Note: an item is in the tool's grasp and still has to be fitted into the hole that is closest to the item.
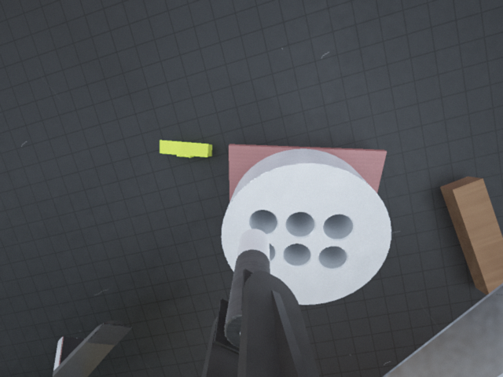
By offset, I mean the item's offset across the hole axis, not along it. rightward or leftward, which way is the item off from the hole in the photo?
leftward

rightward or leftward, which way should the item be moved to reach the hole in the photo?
rightward

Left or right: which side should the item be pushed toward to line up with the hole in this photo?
right

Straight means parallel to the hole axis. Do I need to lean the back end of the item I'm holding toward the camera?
No.

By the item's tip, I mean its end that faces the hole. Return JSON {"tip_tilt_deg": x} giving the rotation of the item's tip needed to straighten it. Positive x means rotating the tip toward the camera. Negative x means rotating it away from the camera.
{"tip_tilt_deg": 3}

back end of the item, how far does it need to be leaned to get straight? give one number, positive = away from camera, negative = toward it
+3°

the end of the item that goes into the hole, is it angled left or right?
left

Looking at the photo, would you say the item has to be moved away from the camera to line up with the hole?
Yes
